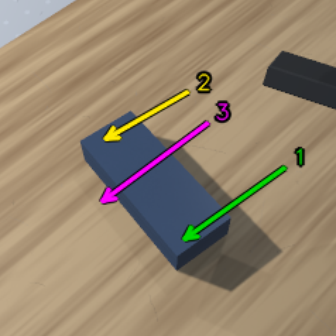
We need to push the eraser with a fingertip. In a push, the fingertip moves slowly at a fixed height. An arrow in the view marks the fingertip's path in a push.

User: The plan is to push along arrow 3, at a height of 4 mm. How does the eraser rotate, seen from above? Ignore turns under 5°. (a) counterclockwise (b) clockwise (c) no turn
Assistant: a
